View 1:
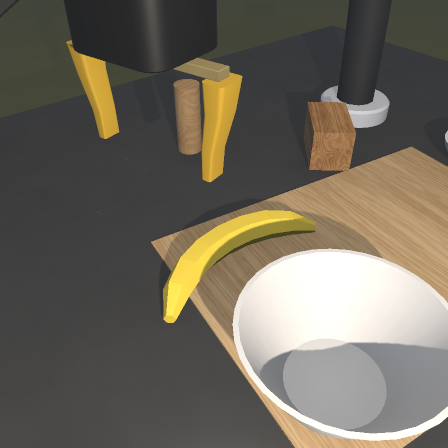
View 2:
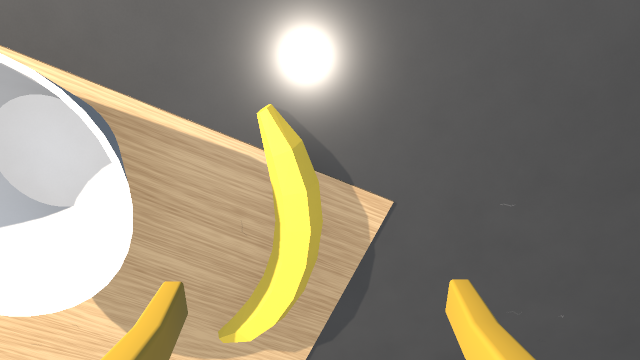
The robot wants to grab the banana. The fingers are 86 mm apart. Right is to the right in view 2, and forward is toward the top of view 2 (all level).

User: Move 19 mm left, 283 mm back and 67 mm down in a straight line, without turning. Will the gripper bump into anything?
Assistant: No.
